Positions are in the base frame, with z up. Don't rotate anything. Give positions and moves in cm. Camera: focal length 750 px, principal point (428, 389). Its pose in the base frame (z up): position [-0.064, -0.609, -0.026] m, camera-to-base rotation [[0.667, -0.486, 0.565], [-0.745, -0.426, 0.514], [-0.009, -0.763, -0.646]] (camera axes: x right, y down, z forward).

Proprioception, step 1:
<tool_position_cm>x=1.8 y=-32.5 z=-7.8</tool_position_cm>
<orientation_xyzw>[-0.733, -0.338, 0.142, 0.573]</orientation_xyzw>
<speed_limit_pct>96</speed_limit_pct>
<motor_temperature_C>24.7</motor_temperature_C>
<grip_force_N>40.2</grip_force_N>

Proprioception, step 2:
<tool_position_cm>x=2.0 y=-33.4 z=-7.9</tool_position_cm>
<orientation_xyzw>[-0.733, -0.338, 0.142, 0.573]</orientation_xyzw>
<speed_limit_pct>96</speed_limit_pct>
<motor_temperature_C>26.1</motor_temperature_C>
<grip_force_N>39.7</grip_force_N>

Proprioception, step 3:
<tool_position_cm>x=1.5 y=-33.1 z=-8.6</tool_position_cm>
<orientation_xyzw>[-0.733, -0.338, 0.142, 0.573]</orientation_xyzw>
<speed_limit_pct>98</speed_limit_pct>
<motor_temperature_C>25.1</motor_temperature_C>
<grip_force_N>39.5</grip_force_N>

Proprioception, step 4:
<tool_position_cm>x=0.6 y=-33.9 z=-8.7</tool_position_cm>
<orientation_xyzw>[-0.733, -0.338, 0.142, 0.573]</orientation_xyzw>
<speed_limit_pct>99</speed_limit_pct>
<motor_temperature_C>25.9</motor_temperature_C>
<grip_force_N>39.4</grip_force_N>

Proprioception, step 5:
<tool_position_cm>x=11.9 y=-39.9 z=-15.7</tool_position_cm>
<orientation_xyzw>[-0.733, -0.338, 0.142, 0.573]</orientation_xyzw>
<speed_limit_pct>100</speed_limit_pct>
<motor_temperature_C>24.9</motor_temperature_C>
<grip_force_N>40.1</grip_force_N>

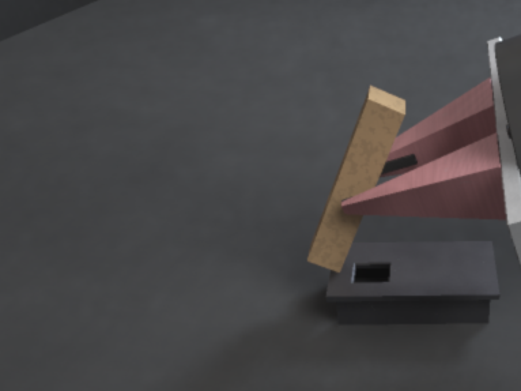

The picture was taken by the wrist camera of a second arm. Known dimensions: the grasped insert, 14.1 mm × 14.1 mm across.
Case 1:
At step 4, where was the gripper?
x=0.6 y=-33.9 z=-8.7
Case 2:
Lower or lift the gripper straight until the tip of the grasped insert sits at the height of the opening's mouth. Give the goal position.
x=11.9 y=-39.9 z=-16.0
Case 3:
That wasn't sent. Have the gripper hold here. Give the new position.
x=11.9 y=-39.9 z=-15.7
